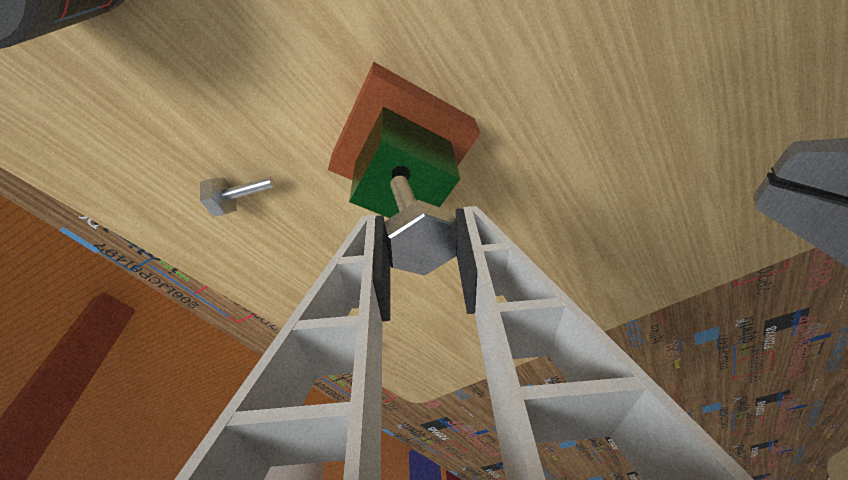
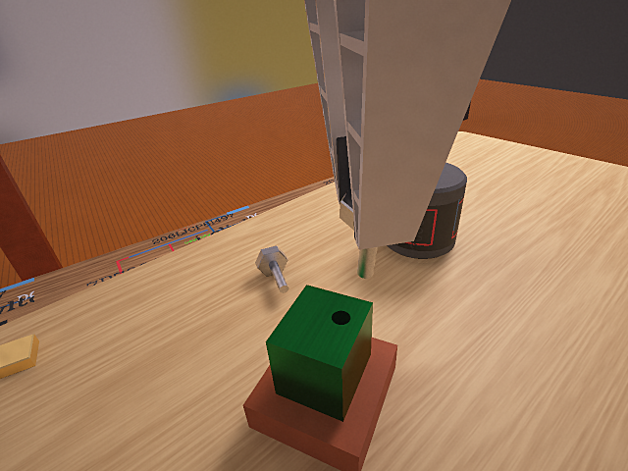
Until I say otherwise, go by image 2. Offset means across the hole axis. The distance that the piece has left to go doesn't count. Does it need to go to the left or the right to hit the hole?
left
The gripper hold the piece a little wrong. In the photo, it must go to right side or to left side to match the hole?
Left side
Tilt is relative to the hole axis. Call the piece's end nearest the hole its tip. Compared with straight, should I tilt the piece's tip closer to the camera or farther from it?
Closer to the camera.
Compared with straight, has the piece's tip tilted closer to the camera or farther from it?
Farther from the camera.
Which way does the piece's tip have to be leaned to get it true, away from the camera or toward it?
Toward
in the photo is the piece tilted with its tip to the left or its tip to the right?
left
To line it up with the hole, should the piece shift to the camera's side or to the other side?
the camera's side
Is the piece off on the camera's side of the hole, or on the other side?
the other side
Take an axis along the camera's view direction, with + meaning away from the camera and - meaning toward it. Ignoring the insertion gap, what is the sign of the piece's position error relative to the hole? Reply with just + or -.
+
